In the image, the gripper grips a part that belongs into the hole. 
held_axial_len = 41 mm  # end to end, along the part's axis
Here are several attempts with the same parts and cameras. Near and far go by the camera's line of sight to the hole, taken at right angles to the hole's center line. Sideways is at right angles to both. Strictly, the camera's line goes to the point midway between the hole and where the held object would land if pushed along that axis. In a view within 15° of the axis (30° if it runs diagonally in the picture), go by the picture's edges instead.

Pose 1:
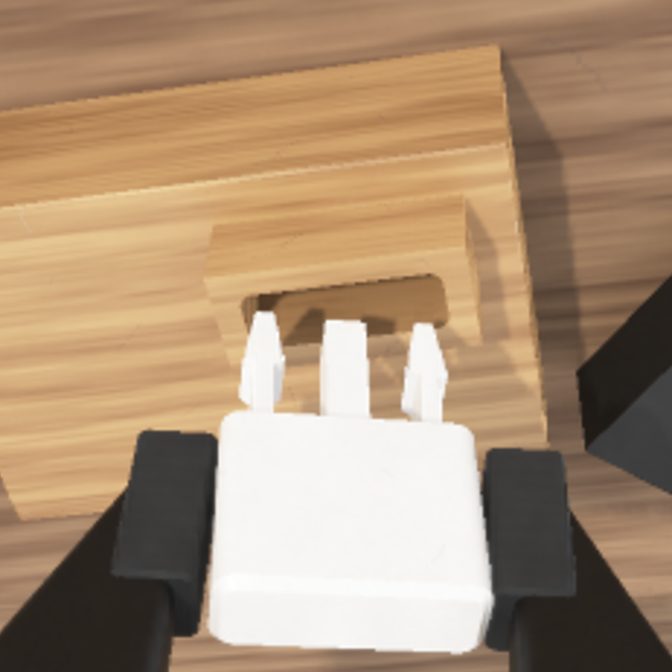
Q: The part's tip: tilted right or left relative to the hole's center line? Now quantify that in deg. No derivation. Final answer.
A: left, 3.7°

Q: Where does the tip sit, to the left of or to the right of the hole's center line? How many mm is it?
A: 0 mm

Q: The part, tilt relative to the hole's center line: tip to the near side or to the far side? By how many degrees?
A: near side, 0.3°

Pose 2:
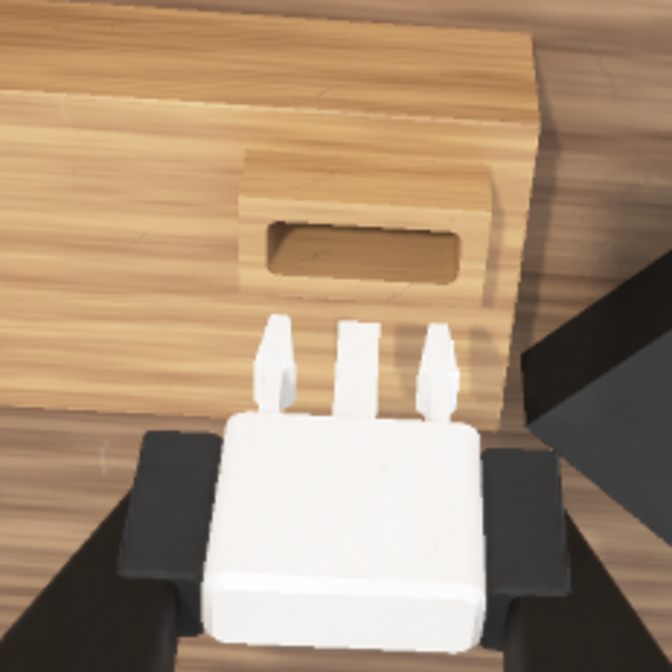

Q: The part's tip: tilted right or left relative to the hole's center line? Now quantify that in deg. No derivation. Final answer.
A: 0.0°

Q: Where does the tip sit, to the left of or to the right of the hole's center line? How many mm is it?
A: 0 mm

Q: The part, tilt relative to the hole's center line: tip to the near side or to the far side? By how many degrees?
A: 0.0°

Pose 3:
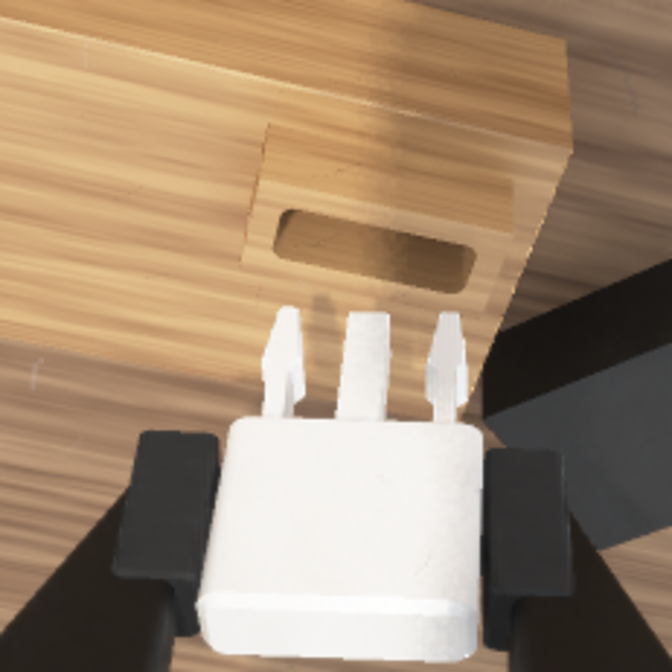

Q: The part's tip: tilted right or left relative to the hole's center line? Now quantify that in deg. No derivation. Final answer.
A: right, 1.5°

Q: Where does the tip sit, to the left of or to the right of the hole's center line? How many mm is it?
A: 0 mm

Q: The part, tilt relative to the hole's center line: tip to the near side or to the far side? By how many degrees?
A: near side, 0.1°

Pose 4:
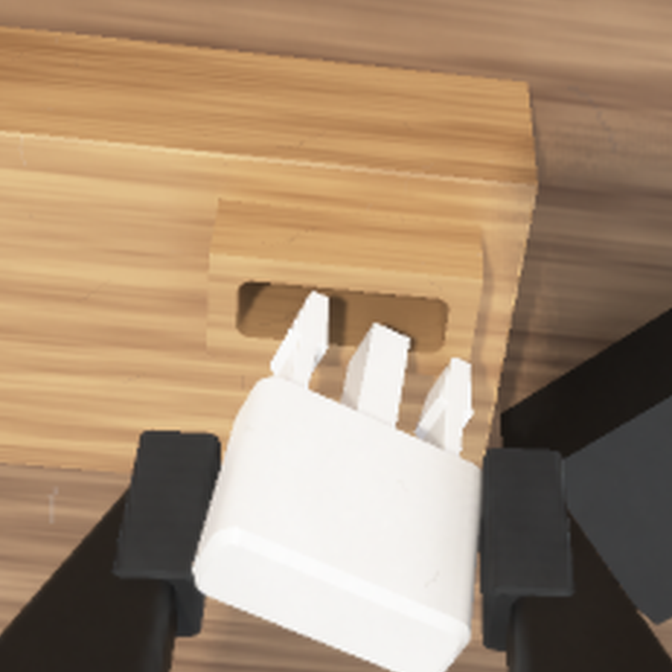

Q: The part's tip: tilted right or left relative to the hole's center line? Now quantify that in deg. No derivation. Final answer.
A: right, 5.2°

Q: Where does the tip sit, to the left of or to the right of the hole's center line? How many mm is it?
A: right, 4 mm

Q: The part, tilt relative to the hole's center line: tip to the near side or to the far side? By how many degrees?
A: far side, 1.9°

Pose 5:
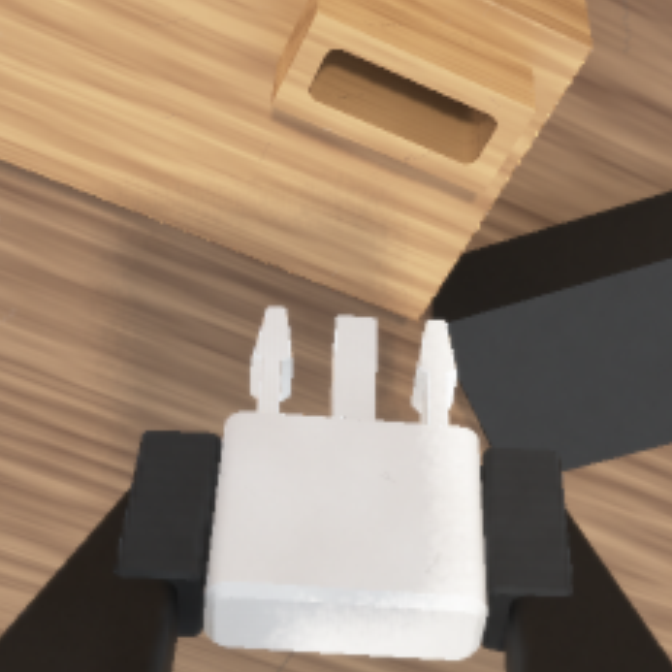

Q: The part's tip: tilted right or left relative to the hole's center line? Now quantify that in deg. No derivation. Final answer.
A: left, 1.1°

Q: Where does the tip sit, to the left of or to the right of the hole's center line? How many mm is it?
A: left, 5 mm

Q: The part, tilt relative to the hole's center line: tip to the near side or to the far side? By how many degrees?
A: near side, 2.5°

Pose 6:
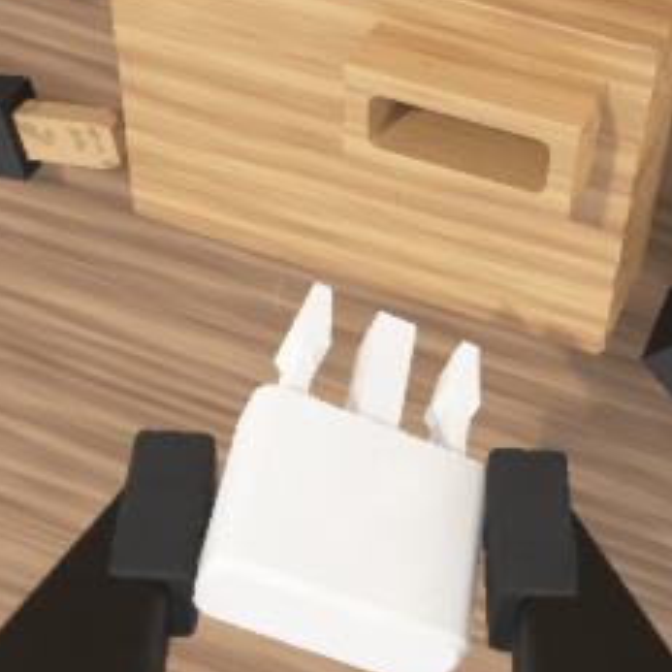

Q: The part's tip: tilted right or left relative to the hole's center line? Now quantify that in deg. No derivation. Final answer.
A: left, 13.3°

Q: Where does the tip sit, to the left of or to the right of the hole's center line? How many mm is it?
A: right, 5 mm
